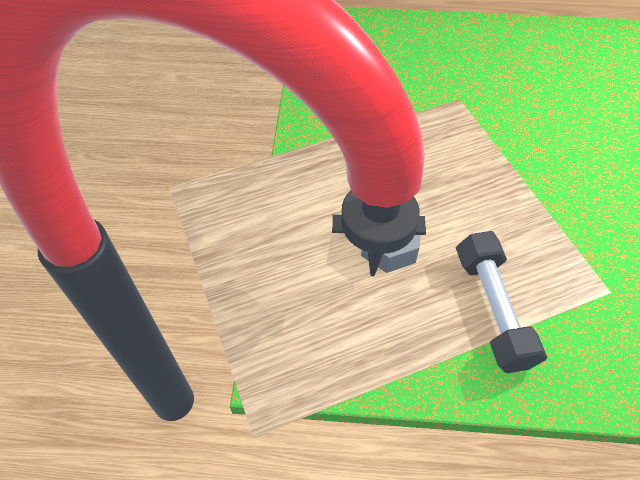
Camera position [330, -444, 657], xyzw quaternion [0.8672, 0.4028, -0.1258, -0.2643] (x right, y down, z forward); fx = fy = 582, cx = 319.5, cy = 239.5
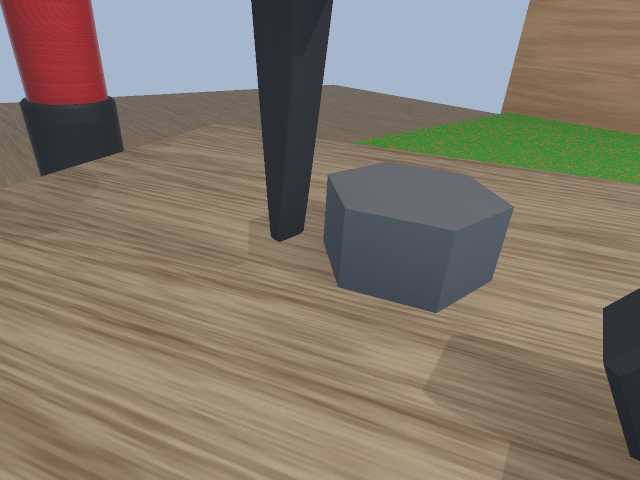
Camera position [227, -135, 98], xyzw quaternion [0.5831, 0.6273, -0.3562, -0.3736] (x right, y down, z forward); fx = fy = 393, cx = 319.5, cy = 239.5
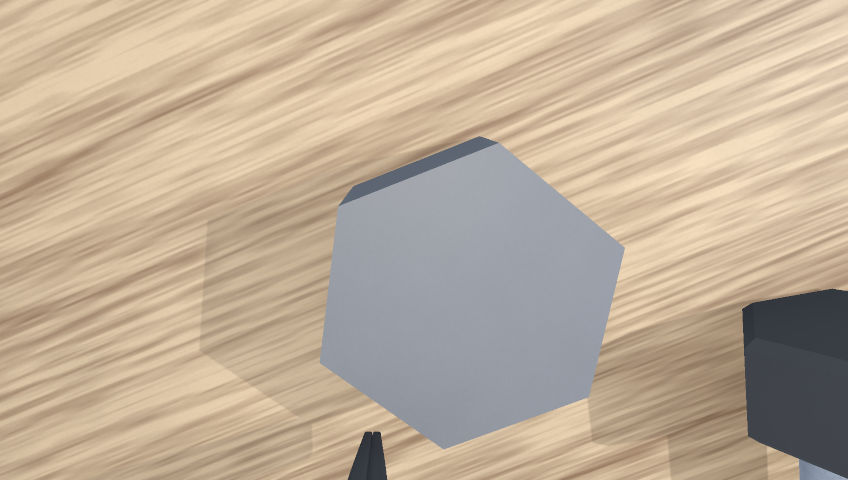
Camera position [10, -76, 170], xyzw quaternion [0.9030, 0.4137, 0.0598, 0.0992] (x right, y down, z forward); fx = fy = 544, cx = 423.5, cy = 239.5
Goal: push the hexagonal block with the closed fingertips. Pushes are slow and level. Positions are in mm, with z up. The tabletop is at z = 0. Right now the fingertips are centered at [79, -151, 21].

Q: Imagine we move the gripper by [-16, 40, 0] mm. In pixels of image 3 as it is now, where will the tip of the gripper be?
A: [439, 335]

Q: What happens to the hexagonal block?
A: It slides along with almost no turn.

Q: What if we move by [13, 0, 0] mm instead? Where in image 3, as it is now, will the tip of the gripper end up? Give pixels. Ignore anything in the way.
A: [400, 477]

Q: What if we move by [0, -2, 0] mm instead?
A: [367, 454]

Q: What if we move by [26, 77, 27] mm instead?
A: [662, 405]

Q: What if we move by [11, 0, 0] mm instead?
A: [395, 472]
